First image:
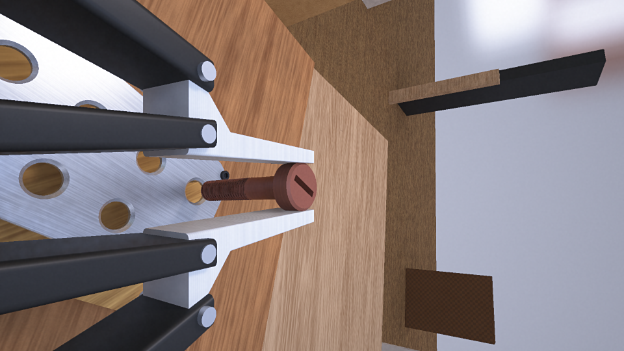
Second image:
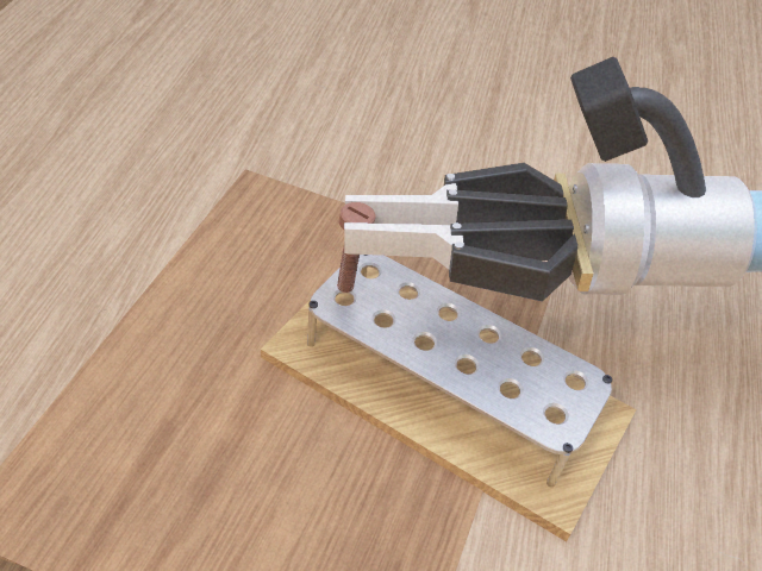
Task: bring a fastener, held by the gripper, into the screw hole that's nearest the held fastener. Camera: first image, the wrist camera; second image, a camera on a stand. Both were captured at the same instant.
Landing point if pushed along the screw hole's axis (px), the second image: (344, 297)
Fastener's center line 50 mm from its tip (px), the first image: (286, 187)
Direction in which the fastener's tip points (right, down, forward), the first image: [-0.81, 0.06, 0.58]
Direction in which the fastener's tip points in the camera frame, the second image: [-0.15, 0.68, 0.72]

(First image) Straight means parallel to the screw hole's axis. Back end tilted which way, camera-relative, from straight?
Toward the camera.
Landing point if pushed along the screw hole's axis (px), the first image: (197, 191)
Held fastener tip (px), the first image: (208, 190)
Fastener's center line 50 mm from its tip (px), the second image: (356, 224)
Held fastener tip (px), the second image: (345, 287)
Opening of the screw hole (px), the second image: (344, 297)
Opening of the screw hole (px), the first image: (196, 191)

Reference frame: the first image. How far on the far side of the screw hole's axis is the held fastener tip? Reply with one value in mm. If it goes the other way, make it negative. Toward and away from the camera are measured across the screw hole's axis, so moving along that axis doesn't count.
0.3
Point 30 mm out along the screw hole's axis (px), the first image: (239, 189)
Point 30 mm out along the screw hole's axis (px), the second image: (348, 261)
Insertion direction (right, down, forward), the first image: [-0.84, 0.06, 0.54]

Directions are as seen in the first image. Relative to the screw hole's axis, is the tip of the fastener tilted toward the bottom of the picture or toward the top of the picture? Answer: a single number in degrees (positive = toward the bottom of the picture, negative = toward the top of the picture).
0

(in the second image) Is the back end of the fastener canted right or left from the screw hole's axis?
Right

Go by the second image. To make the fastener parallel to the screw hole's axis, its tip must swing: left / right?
Right
